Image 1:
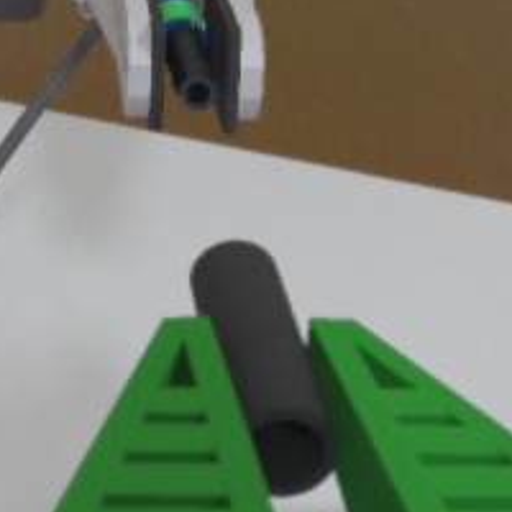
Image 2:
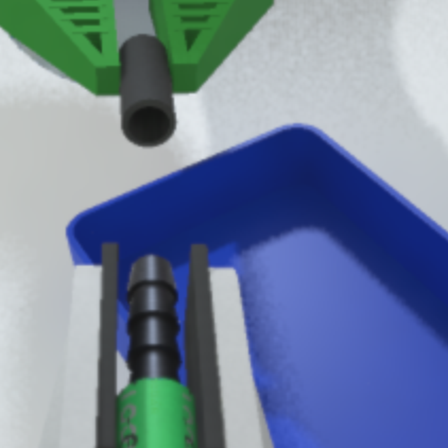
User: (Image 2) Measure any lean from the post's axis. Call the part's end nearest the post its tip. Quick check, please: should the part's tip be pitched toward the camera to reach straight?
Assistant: No

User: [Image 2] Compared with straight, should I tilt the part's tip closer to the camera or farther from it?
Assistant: Farther from the camera.

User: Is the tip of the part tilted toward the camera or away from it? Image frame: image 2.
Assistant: toward

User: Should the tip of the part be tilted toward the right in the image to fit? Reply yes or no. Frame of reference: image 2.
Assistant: no

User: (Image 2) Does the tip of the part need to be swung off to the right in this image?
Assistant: No.

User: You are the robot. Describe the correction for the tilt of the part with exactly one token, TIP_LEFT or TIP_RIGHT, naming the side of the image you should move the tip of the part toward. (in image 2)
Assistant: TIP_LEFT

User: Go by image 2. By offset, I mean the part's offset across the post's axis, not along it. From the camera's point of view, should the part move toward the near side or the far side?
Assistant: Toward the near side.

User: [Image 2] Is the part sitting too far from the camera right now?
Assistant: Yes
